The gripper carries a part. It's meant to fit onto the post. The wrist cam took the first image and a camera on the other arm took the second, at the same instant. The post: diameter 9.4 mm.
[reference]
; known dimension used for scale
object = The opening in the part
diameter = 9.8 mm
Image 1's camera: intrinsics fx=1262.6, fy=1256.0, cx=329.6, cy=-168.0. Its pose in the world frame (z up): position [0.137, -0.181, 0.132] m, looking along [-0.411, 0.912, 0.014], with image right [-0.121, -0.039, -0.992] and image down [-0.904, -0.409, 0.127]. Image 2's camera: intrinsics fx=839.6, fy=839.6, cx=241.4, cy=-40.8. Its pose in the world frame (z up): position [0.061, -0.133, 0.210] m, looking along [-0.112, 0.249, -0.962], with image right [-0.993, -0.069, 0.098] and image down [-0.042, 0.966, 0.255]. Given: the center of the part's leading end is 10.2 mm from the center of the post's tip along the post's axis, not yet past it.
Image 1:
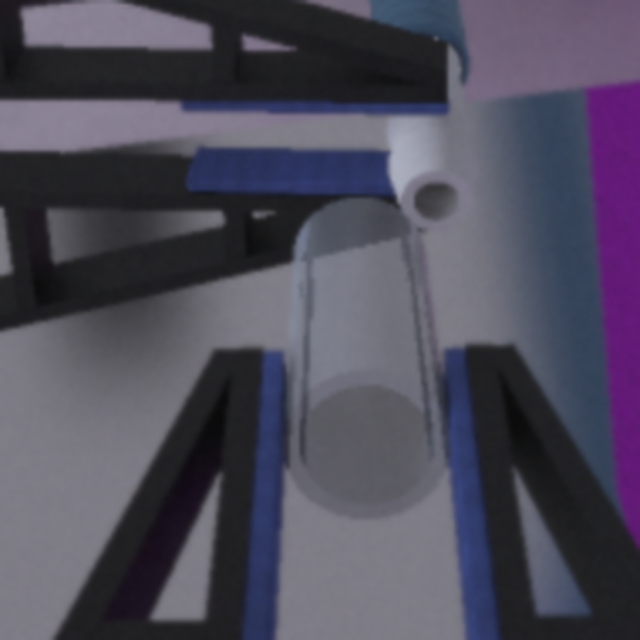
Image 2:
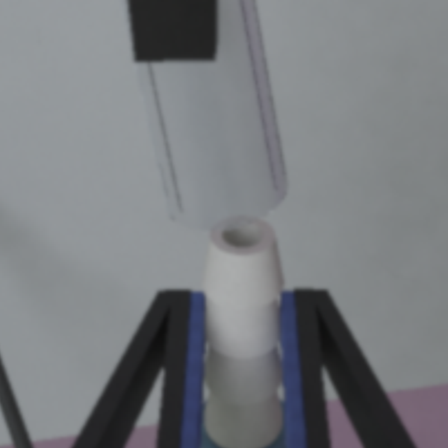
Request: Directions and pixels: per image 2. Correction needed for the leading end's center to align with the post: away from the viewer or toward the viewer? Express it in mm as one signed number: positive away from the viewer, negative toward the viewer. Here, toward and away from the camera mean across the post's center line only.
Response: 7.9
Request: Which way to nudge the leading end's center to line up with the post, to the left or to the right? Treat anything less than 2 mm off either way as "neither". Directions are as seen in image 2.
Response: neither
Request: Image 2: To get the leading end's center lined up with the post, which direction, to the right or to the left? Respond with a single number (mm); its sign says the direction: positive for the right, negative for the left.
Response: 1.6
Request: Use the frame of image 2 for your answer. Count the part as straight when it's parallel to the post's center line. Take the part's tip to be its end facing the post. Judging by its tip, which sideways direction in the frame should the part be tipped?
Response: Left
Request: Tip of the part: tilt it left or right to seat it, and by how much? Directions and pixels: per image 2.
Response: Left by 9.4°
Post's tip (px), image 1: [436, 201]
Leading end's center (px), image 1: [359, 256]
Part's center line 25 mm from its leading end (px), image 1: [366, 429]
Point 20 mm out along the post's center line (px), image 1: [453, 343]
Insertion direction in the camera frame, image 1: [0.01, -0.34, 0.94]
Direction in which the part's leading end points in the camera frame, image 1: [0.00, -0.18, 0.98]
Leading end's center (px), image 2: [227, 195]
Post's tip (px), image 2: [242, 234]
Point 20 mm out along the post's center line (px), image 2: [241, 70]
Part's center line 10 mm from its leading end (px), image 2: [209, 104]
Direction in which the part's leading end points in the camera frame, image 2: [0.17, 0.95, 0.28]
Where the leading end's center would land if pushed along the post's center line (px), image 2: [228, 281]
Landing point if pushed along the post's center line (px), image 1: [358, 190]
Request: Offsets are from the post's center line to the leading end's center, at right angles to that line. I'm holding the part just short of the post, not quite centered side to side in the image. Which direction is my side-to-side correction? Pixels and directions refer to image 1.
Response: Rightward.
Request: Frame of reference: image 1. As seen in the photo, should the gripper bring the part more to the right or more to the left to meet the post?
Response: It should bring it more to the right.
